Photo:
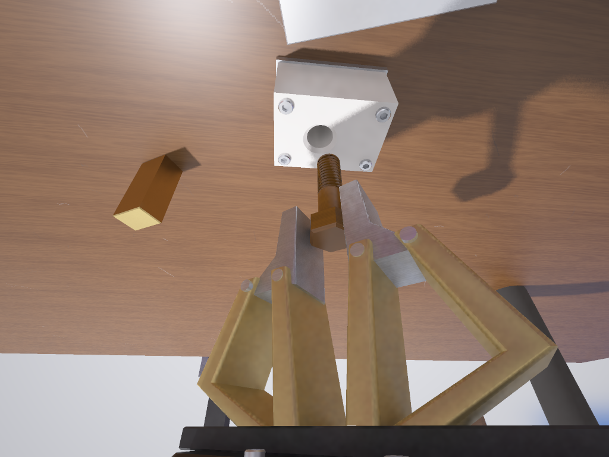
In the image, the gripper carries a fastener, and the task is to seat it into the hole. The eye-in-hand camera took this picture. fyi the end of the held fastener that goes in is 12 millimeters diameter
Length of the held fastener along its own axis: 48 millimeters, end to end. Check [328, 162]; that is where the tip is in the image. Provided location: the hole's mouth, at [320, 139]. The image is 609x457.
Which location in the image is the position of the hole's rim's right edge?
[333, 137]
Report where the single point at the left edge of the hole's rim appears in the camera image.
[307, 140]
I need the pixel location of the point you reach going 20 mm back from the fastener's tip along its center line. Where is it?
[330, 190]
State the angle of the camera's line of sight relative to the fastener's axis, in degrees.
40 deg
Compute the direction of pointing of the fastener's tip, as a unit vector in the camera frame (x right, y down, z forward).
[0.02, -0.81, 0.59]
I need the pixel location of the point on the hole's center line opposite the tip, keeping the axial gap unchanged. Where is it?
[320, 149]
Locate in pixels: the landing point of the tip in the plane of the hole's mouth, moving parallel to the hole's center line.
[327, 151]
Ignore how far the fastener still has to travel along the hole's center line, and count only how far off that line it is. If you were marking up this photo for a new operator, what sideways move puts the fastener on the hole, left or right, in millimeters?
Left, 3.4 mm
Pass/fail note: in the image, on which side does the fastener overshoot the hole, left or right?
Right
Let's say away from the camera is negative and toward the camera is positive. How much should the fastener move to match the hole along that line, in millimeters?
+8.2 mm
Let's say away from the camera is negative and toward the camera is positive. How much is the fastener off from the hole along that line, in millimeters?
-8.2 mm
